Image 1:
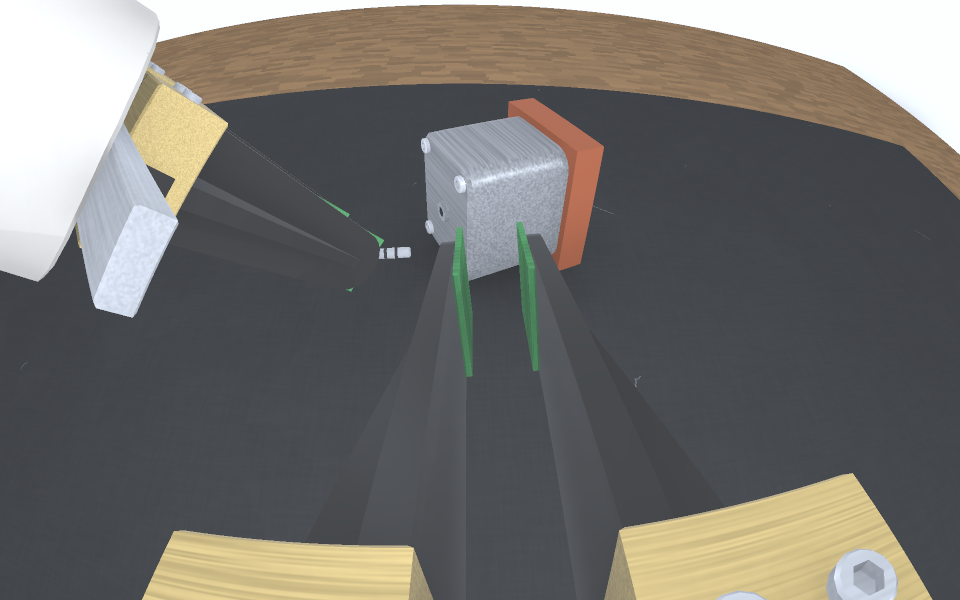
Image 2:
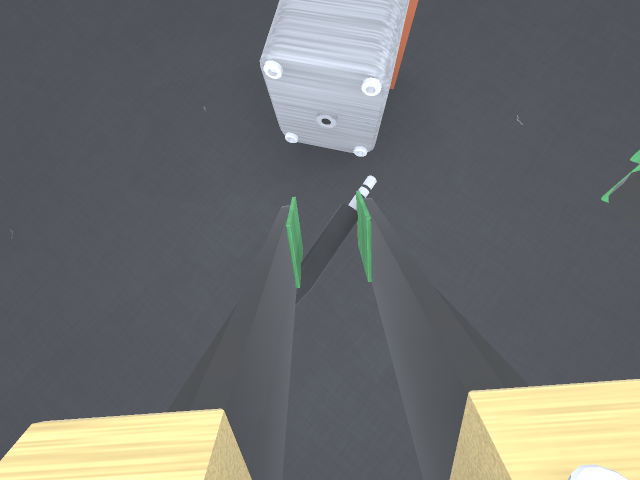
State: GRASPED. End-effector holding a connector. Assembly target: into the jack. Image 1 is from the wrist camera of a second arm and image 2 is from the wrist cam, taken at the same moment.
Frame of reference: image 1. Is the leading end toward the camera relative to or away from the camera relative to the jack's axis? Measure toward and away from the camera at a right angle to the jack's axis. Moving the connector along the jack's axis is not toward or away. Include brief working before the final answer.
Image 1: leading end at (410, 252), jack at (441, 211)
Image 2: leading end at (373, 177), jack at (326, 121)
Let g be the gap along the axis, d the offset away from image 1's camera, and s the offset downward in image 1
s ≈ 10.6 mm
In image 1 it looks 13.1 mm out along the axis: 0.95 g + 0.31 d - 0.01 s = 13.1
In image 2 it looks 20.4 mm across the axis (right is positive): -0.65 d + 0.76 s = 20.4
Solving: g = 20.1 mm, d = -19.0 mm
Answer: toward

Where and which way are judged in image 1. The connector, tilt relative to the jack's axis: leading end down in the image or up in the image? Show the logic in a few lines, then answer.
Leading end at (410, 252)
10 mm back along its center line: (380, 253)
If it were straight, that would be at (381, 260)
The difference has a component of 6.8 px up in the image
At about 3.06 px/mm, that's 6.8 / 3.06 = 2.2 mm
Its back end leans asin(2.2 / 10) = 13° that way, so its leading end points down in the image
Answer: down

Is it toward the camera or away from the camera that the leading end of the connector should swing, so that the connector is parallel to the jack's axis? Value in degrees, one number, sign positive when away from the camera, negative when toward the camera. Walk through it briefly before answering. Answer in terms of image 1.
If it were straight, the connector would be seen about 77° from end-on
It's seen about 92° from end-on
Its back end leans 92 - 77 = 15° away from the camera, so its leading end points toward the camera
Answer: +15
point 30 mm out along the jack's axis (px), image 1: (365, 233)
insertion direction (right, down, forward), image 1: [0.89, -0.31, 0.33]
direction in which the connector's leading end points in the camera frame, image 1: [0.99, -0.06, 0.10]
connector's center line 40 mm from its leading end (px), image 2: (306, 275)
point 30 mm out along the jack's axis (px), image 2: (306, 195)
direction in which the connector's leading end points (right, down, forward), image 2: [0.56, -0.81, 0.14]
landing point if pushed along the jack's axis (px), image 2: (384, 126)
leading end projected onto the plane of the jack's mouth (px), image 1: (465, 235)
